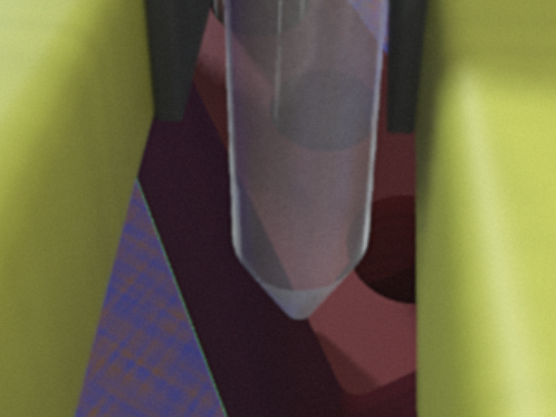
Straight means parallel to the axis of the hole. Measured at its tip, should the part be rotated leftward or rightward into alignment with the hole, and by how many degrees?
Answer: Leftward, 2°
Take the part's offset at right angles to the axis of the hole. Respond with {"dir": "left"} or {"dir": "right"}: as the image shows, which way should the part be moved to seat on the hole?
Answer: {"dir": "right"}
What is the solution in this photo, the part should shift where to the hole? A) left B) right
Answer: B
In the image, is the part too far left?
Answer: Yes
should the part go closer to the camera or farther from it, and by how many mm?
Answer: farther from the camera, 13 mm
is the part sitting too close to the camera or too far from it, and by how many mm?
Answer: too close to the camera, 13 mm
